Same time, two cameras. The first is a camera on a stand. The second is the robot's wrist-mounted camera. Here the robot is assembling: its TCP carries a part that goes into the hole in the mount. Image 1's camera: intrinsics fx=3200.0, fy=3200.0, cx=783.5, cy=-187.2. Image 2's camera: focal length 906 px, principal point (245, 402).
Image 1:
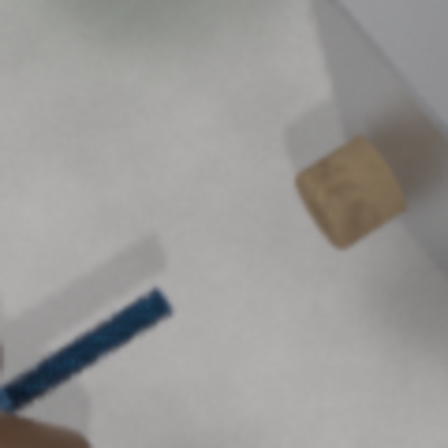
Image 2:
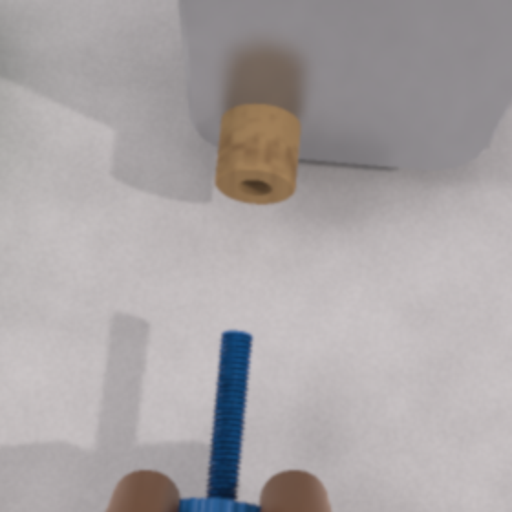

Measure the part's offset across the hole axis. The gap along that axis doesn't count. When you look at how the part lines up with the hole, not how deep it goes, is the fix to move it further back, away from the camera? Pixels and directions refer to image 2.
Yes
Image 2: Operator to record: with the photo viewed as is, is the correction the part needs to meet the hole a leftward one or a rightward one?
Rightward
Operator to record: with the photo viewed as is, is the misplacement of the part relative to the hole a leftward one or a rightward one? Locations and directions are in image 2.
Leftward
